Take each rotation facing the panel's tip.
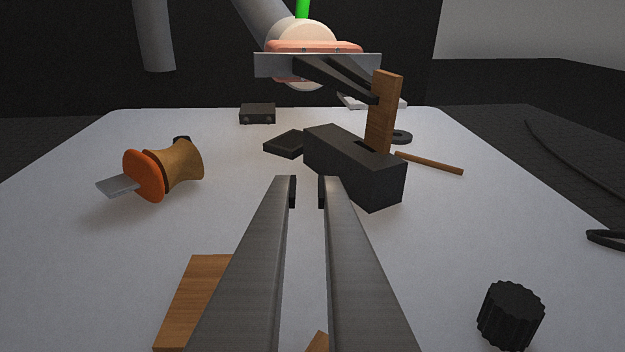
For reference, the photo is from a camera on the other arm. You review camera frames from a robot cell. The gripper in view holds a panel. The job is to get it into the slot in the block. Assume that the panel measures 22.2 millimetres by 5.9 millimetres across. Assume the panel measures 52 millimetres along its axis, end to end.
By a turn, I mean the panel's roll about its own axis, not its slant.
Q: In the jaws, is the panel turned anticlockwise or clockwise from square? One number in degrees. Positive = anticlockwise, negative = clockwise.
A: -10
